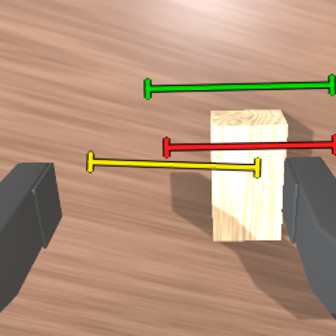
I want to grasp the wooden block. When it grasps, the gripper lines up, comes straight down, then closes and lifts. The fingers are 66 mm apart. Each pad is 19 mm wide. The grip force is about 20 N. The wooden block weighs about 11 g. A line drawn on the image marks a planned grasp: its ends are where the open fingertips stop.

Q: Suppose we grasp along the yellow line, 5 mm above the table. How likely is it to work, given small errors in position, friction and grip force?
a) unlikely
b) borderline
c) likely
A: a
